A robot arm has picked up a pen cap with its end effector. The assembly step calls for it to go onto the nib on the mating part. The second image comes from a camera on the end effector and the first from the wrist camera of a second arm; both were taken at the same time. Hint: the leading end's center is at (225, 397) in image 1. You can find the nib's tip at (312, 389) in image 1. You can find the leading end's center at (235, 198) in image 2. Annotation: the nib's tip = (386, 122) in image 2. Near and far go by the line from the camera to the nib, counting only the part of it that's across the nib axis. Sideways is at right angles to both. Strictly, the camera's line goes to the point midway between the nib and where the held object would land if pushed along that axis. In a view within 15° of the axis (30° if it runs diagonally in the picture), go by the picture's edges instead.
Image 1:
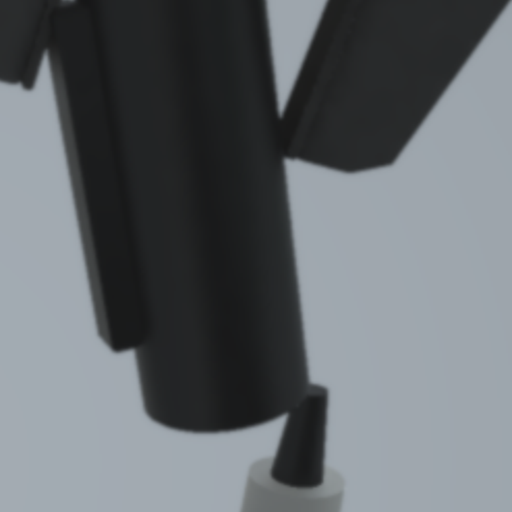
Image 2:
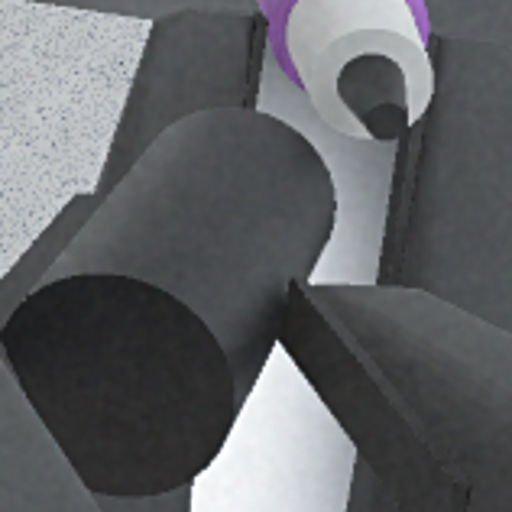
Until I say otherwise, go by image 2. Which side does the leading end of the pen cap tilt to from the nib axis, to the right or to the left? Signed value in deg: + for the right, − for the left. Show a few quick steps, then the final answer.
Leading end at (235, 198)
30 mm back along its center line: (127, 362)
If it were straight, that would be at (275, 397)
The difference has a component of 132.2 px to the left
At about 19.18 px/mm, that's 132.2 / 19.18 = 6.9 mm
Its tail end leans asin(6.9 / 30) = 13° that way, so its leading end points to the right
Answer: 13

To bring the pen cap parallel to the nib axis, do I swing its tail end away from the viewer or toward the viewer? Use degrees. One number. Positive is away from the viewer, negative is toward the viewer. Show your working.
Leading end at (235, 198)
30 mm back along its center line: (127, 362)
If it were straight, that would be at (275, 397)
The difference has a component of 58.4 px toward the viewer
At about 17.24 px/mm, that's 58.4 / 17.24 = 3.4 mm
Its tail end leans asin(3.4 / 30) = 7° that way, so its leading end points away from the viewer
Answer: 7

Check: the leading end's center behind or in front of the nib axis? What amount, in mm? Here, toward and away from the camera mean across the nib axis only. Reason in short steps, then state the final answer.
Image 2: leading end at (235, 198), nib at (386, 122)
Image 1: leading end at (225, 397), nib at (312, 389)
Let g be the gap along the axis, d the offset away from image 2's camera, and s the offset to the right in image 2
s ≈ -10.4 mm
In image 2 it looks 1.4 mm out along the axis: 0.34 g + 0.93 d + 0.09 s = 1.4
In image 1 it looks -1.6 mm out along the axis: 0.93 g - 0.27 d + 0.26 s = -1.6
Solving: g = 1.7 mm, d = 1.9 mm
Answer: behind, 1.9 mm
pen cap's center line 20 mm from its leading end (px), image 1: (190, 150)
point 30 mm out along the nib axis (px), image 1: (379, 13)
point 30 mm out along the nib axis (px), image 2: (464, 306)
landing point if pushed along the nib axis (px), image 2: (233, 189)
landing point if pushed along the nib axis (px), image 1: (222, 417)

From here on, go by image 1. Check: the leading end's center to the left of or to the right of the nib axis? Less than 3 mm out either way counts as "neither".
left

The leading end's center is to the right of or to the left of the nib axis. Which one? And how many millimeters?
left, 6.5 mm
